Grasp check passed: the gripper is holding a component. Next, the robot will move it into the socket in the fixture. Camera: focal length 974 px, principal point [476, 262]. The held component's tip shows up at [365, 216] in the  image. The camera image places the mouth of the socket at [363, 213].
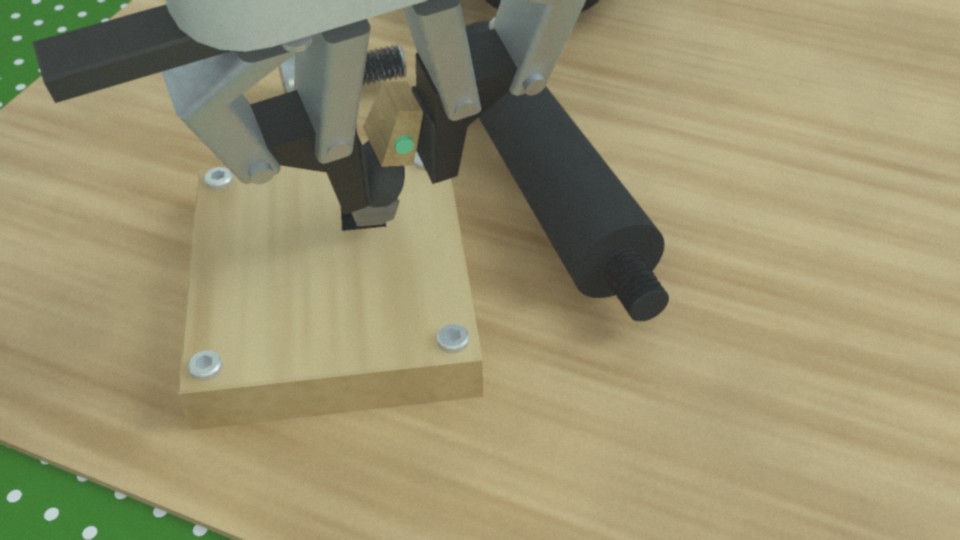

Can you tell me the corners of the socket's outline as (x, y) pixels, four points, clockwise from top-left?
[340, 200], [383, 196], [386, 226], [341, 231]

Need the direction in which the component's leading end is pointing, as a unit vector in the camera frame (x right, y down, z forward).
[-0.30, 0.68, 0.67]

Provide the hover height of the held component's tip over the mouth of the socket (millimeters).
5 mm

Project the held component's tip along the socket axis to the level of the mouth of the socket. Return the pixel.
[367, 231]

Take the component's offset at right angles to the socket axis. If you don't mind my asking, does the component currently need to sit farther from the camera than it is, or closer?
farther

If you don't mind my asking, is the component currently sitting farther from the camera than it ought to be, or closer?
closer

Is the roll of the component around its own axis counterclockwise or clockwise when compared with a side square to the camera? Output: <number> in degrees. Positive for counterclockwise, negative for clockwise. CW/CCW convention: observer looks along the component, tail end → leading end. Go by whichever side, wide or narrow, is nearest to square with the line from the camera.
31

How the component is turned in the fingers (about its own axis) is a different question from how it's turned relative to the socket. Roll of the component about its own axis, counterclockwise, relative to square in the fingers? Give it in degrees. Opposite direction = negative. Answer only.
-1

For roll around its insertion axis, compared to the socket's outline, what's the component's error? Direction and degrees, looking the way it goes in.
Counterclockwise 16°

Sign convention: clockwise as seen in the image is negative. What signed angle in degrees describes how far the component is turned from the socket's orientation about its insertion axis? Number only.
16

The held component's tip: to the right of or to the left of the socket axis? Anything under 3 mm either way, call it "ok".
ok

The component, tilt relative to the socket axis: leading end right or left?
Left

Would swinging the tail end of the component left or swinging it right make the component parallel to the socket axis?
Left
